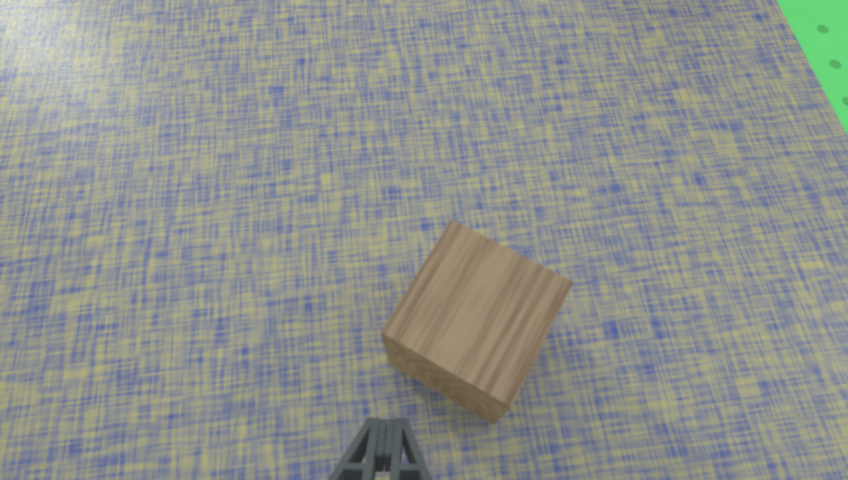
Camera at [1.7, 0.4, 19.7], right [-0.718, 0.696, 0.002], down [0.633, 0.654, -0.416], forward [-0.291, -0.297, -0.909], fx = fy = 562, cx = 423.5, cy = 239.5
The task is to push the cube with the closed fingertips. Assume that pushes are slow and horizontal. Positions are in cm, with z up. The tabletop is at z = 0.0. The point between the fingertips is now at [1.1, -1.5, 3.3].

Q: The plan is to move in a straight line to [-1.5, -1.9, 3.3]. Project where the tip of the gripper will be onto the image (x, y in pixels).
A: [446, 351]

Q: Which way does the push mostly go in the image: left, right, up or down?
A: up

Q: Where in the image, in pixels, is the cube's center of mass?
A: [473, 326]

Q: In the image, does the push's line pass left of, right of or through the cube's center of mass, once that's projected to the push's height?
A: Through it

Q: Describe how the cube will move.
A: It slides along with almost no turn.

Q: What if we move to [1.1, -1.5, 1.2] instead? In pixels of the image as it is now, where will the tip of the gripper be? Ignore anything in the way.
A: [391, 434]
